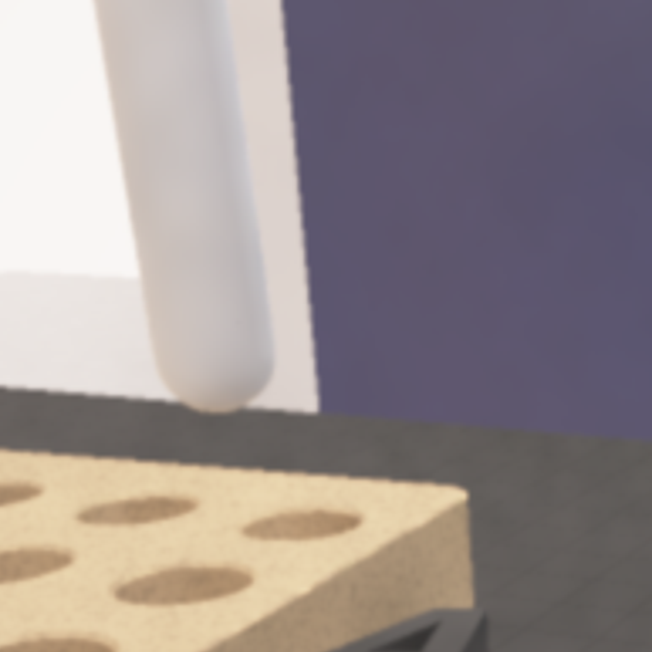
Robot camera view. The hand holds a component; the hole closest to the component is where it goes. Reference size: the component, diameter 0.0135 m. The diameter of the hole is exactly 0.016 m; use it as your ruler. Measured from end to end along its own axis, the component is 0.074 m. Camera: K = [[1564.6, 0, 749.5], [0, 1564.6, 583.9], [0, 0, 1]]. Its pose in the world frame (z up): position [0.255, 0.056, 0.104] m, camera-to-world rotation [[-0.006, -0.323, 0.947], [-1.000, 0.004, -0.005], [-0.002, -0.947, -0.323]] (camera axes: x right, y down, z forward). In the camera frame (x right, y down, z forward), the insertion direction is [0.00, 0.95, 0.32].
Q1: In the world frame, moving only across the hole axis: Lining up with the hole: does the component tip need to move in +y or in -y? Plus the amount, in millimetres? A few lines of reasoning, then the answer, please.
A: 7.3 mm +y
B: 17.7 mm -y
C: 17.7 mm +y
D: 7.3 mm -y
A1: Move right ≈ -6.7 mm, along [0.34, -0.94, 0.00]
Move away from the camera ≈ 2.9 mm, along [0.94, 0.34, 0.00]
y: -6.7 × -0.94 + 2.9 × 0.34 = 7.3 mm
Final answer: A
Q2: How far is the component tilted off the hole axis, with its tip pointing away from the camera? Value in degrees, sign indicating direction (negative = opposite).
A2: +2
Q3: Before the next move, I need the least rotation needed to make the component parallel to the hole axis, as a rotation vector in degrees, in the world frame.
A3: [2, 2, 0]
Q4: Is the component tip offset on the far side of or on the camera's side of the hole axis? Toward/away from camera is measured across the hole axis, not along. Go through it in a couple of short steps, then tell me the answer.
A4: Tip at (223, 409), hole at (184, 582)
Gap along the axis ≈ 21.3 mm
Pushed straight in, it lands at (243, 583)
Its miss has a component of 7.3 px towards the camera
Scale that way ≈ 2.52 px/mm
Offset = 7.3 / 2.52 = 2.9 mm
Final answer: Camera's side
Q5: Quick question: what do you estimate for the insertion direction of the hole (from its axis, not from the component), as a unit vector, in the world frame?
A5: [0.00, 0.00, -1.00]
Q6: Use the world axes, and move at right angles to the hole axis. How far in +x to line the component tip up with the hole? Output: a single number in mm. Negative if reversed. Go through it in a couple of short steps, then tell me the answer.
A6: Move right ≈ -6.7 mm, along [0.34, -0.94, 0.00]
Move away from the camera ≈ 2.9 mm, along [0.94, 0.34, 0.00]
x: -6.7 × 0.34 + 2.9 × 0.94 = 0.4 mm
Final answer: +0.4
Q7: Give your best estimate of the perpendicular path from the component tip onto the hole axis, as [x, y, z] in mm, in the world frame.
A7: [0.5, 7.3, 0.0]
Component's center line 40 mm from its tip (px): (167, 44)
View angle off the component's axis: 77°
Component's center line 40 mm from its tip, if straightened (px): (182, 44)
